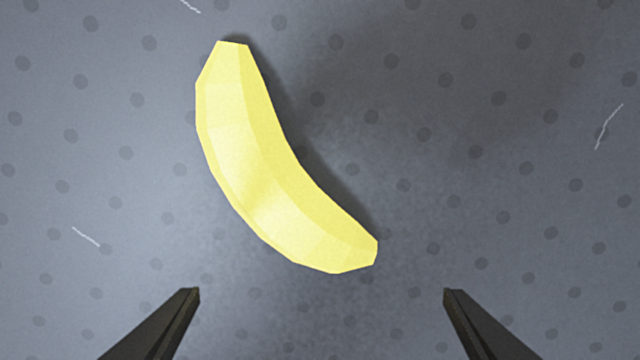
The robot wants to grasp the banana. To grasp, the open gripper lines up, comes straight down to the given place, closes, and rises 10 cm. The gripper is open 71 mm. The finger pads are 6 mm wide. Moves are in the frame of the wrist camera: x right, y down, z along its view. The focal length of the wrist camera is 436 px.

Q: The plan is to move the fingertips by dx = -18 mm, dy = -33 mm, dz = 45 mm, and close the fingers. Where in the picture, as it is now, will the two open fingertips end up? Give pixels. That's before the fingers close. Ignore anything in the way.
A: (185, 182) and (365, 183)

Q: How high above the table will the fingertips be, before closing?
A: 9 mm

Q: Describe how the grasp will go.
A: It's held firmly, and lifts cleanly.

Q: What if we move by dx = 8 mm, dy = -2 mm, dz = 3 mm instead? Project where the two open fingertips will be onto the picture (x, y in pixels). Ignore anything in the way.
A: (231, 284) and (468, 285)

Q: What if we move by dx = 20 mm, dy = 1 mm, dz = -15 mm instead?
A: (259, 313) and (535, 314)

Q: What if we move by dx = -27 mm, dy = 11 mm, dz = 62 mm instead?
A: (177, 282) and (340, 283)

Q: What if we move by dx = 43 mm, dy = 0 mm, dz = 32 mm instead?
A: (342, 271) and (536, 272)
